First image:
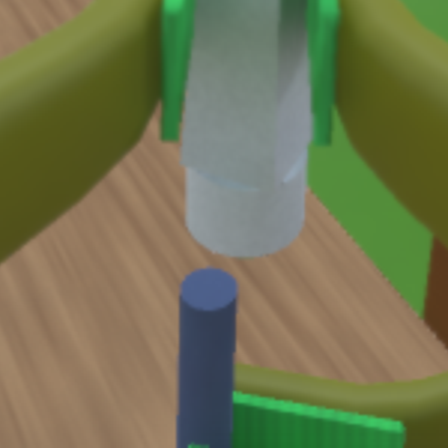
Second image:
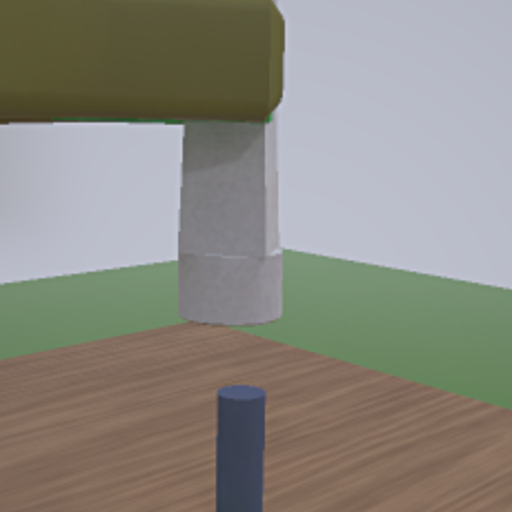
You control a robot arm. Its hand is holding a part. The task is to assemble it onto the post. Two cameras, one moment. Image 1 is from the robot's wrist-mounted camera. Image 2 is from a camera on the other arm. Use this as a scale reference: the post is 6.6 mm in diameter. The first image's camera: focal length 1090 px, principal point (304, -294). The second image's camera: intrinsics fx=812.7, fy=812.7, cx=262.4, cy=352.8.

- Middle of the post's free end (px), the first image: (208, 288)
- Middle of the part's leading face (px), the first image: (245, 218)
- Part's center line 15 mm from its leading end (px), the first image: (250, 95)
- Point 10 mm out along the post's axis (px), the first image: (211, 212)
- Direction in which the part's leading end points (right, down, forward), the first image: [-0.05, 0.98, 0.22]
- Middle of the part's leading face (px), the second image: (229, 315)
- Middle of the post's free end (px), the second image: (241, 392)
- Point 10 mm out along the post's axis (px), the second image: (242, 319)
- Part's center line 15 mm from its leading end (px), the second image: (231, 194)
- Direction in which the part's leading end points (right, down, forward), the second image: [-0.02, 0.97, 0.25]
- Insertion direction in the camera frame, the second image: [-0.02, 0.97, 0.25]
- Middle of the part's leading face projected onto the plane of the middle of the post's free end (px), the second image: (228, 401)
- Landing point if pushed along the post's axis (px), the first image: (241, 306)
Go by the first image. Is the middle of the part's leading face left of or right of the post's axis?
Right
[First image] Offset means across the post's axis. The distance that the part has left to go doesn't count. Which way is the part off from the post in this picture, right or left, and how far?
Right, 3.8 mm
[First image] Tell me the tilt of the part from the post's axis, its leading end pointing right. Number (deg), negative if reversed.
0
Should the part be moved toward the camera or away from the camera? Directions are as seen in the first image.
away from the camera
